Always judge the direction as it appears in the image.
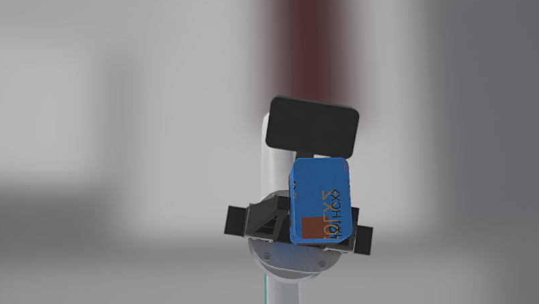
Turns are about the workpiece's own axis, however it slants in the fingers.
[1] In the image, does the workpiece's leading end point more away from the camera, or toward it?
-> toward

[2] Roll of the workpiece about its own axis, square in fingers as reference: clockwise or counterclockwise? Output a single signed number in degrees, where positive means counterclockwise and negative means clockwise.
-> 9.8

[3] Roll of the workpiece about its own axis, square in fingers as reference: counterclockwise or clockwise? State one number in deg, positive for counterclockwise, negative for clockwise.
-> 9.8
